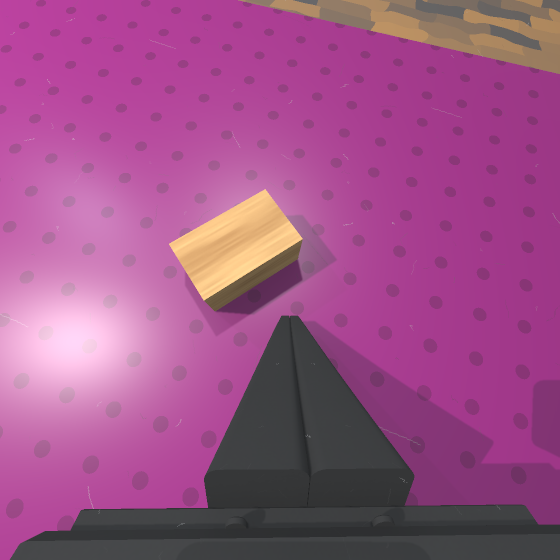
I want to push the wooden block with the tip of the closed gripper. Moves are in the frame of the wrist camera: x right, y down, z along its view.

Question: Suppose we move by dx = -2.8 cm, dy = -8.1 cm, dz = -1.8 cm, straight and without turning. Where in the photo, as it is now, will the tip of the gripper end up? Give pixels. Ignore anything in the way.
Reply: [230, 162]

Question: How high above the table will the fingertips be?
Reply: 4.7 cm

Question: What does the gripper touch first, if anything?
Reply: The wooden block

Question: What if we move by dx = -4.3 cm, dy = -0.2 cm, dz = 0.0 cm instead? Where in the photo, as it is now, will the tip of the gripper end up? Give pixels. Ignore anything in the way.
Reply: [209, 322]
